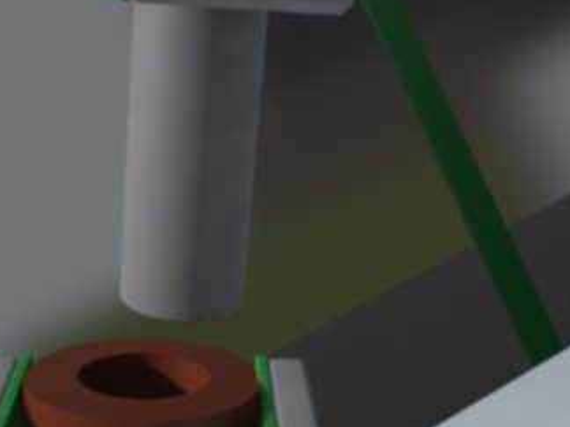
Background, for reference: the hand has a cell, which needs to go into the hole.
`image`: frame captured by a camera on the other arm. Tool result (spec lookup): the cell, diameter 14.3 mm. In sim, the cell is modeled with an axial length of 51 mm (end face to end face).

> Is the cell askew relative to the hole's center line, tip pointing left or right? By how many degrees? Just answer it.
2° left
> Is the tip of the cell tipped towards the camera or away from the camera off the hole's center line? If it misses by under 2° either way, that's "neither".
away
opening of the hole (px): (143,374)
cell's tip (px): (180,298)
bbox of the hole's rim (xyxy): [77, 352, 209, 399]
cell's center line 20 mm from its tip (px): (192,132)
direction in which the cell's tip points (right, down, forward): [-0.07, 0.96, 0.25]
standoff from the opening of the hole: 9.1 mm
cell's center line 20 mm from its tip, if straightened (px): (185,129)
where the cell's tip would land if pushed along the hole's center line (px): (178,372)
